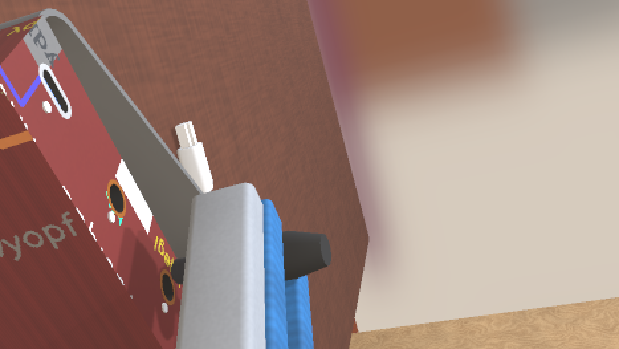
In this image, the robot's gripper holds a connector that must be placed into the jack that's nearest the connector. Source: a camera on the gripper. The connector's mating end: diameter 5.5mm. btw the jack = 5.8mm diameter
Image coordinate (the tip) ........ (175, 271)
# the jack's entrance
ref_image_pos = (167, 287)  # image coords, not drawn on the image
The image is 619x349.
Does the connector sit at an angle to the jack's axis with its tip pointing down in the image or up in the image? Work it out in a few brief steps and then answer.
Tip at (175, 271)
30 mm back along its center line: (306, 252)
If it were straight, that would be at (309, 236)
The difference has a component of 15.1 px down in the image
At about 5.09 px/mm, that's 15.1 / 5.09 = 3.0 mm
Its tail end leans asin(3.0 / 30) = 6° that way, so its tip points up in the image
Final answer: up
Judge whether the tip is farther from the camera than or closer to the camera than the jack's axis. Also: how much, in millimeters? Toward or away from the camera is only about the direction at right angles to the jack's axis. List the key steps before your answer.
Tip at (175, 271), jack at (167, 287)
Gap along the axis ≈ 1.5 mm
Pushed straight in, it lands at (169, 273)
Its miss has a component of 4.5 px farther from the camera
Scale that way ≈ 1.75 px/mm
Offset = 4.5 / 1.75 = 2.6 mm
Final answer: farther, 2.6 mm
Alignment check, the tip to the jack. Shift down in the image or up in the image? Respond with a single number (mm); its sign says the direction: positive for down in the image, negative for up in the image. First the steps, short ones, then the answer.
Tip at (175, 271), jack at (167, 287)
Gap along the axis ≈ 1.5 mm
Pushed straight in, it lands at (169, 273)
Its miss has a component of 12.9 px up in the image
Scale that way ≈ 4.84 px/mm
Offset = 12.9 / 4.84 = 2.7 mm
Final answer: 2.7
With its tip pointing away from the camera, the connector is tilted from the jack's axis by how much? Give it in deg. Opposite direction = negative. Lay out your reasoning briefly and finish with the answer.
If it were straight, the connector would be seen about 69° from end-on
It's seen about 59° from end-on
Its tail end leans 69 - 59 = 10° closer to the camera, so its tip points farther from the camera
Final answer: 10
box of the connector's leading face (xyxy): [170, 262, 180, 281]
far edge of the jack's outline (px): (172, 285)
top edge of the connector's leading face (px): (174, 262)
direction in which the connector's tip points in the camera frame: [-0.91, 0.22, 0.36]
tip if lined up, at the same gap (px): (174, 285)
